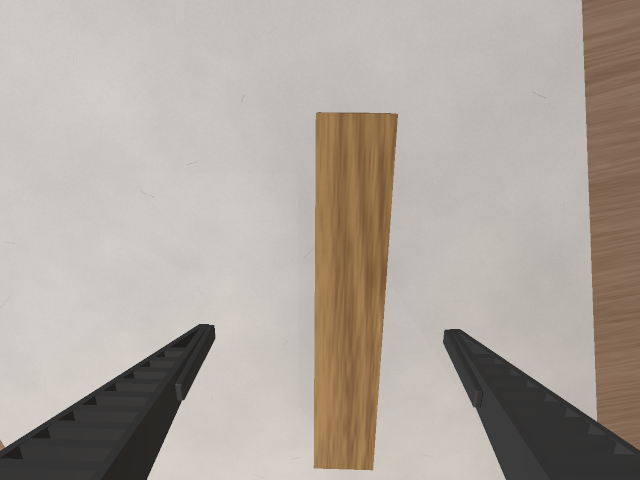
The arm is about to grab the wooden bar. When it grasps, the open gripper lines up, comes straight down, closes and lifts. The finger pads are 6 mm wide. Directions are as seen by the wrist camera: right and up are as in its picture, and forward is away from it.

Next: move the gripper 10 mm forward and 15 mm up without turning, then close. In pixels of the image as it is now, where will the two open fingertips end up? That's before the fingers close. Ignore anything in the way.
(221, 289) and (435, 292)

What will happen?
It's held firmly, and lifts cleanly.
